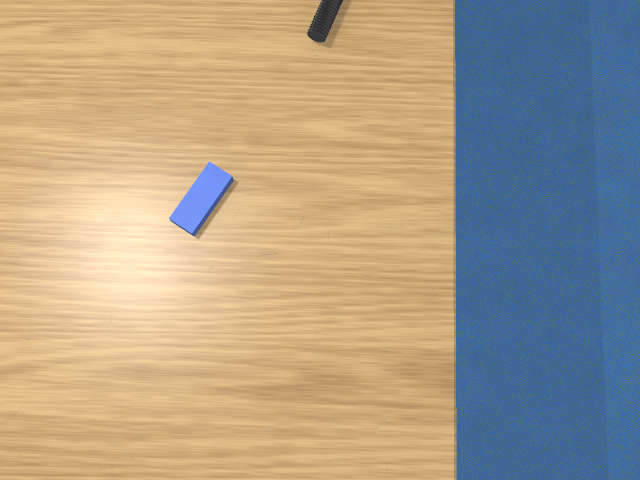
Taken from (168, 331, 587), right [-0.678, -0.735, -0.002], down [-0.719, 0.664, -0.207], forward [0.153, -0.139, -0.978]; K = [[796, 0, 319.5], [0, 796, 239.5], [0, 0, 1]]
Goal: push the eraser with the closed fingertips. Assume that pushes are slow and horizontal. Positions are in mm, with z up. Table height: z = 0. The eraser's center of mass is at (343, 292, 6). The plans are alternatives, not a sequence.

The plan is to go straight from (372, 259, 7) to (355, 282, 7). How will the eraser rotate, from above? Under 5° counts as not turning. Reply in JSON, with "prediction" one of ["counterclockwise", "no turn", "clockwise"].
{"prediction": "clockwise"}

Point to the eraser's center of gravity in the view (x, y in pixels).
(201, 199)

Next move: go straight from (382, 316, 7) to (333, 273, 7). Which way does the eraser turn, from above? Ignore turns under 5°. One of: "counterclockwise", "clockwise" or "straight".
clockwise

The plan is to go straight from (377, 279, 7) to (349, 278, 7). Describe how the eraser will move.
It slides, and turns clockwise by about 20° (seen from above).

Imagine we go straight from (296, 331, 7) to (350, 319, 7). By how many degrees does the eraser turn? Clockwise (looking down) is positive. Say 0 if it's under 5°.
19

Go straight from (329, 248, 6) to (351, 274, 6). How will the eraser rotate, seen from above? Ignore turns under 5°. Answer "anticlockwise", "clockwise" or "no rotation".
anticlockwise

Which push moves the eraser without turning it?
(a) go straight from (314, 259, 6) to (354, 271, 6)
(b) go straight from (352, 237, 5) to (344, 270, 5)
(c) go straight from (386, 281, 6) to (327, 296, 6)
(b)

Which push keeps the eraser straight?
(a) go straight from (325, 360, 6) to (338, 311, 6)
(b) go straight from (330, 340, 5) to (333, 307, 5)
(a)
